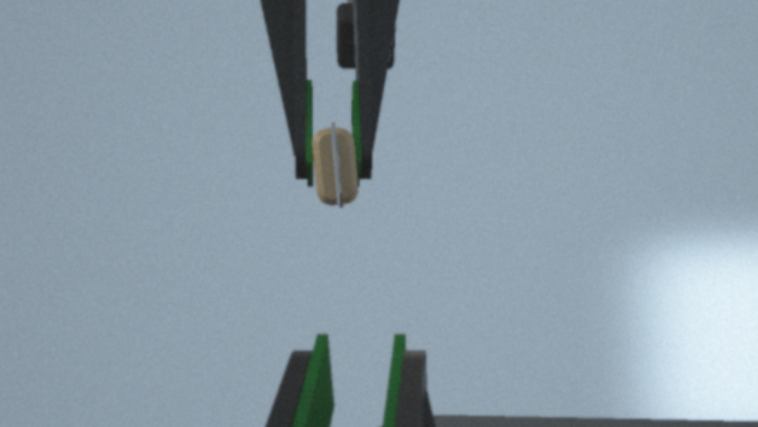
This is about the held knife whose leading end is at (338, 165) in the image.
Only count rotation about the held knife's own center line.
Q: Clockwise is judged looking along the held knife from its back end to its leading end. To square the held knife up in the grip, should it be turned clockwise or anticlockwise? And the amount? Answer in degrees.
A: 5° anticlockwise

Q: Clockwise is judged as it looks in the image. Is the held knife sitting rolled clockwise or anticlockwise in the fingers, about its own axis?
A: Anticlockwise

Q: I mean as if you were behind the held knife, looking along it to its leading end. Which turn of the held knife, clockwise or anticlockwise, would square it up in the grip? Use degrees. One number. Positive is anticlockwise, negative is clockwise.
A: 5
